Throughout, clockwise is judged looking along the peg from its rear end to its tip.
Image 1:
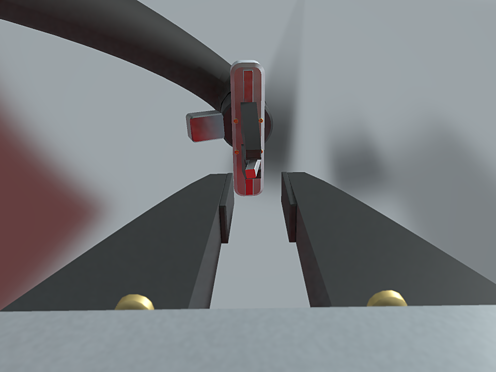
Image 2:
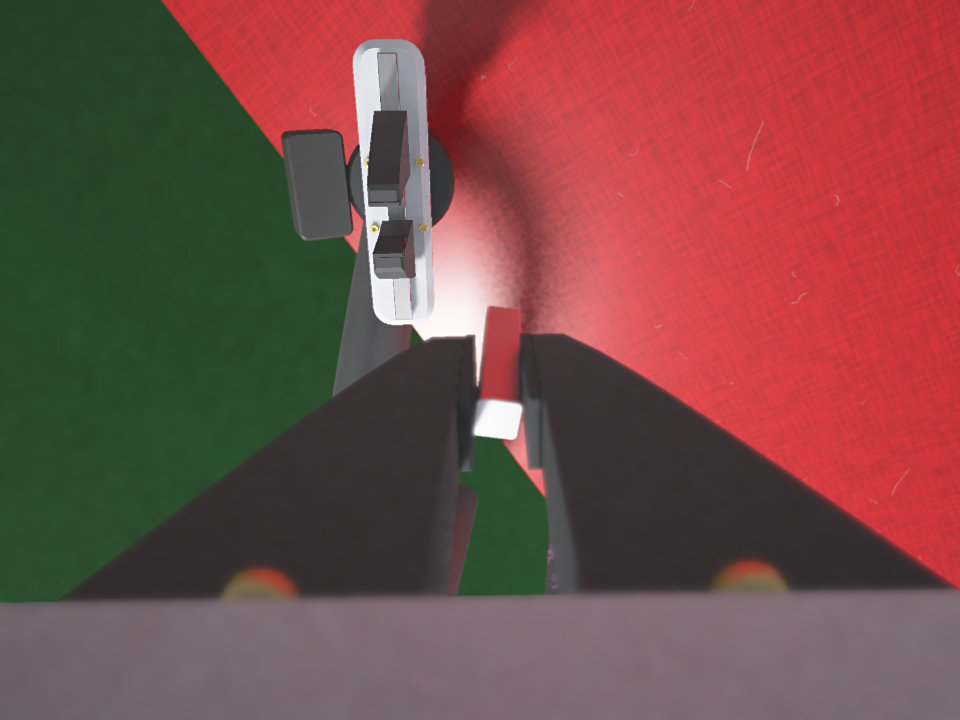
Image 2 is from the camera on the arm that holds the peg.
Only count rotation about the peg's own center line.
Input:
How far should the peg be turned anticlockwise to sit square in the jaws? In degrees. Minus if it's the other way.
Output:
9

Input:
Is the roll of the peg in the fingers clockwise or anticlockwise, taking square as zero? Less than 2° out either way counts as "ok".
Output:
Clockwise

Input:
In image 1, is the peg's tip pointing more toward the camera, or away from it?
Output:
Toward
